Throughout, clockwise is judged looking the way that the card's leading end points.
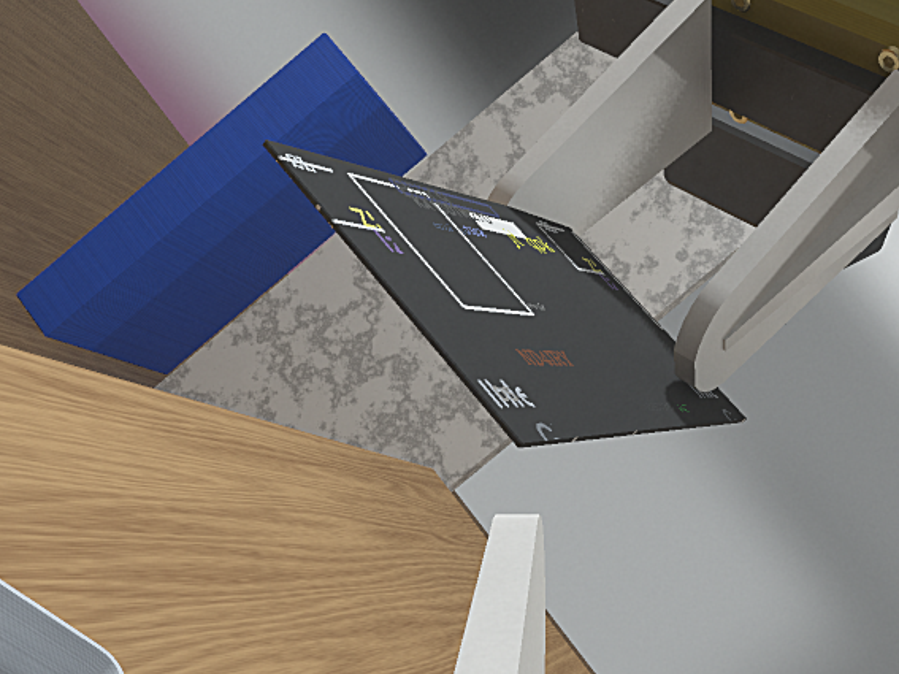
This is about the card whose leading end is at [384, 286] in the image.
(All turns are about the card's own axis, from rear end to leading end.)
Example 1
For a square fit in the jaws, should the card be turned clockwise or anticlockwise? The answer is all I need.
clockwise
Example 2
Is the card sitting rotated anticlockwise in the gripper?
yes
